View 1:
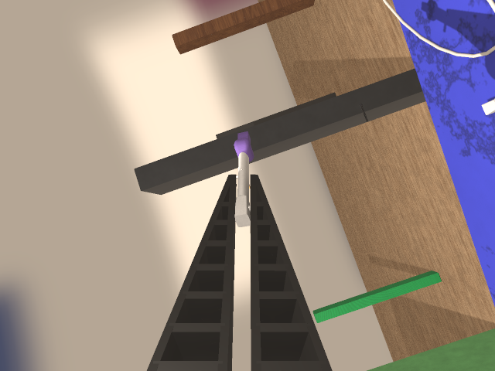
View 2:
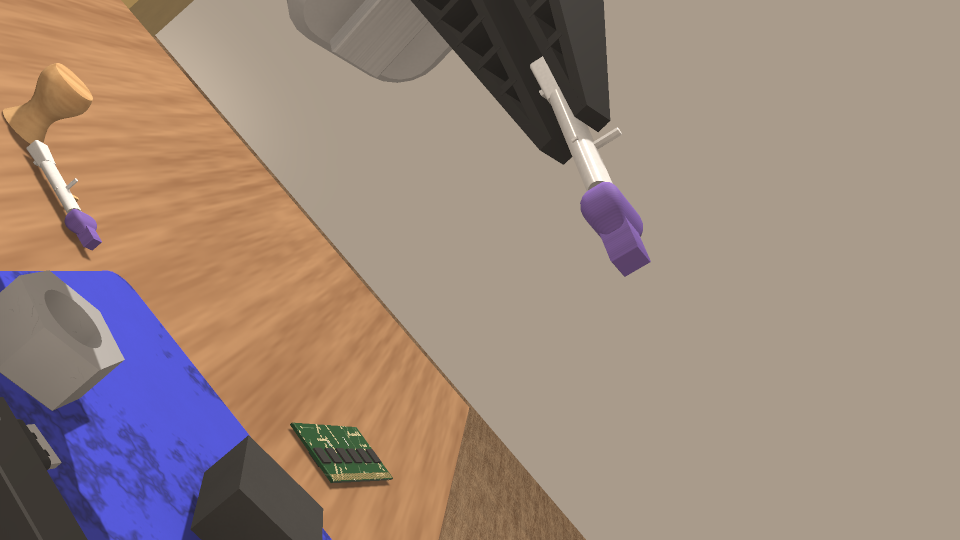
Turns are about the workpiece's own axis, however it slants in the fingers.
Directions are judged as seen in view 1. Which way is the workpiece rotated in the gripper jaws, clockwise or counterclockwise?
counterclockwise
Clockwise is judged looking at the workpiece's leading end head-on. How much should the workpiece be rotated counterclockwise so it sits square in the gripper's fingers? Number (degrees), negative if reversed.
15
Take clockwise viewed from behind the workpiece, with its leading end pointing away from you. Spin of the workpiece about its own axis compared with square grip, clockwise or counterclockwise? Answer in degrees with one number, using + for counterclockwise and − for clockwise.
15
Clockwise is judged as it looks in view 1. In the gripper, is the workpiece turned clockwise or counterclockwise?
counterclockwise
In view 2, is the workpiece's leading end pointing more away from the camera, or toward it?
toward
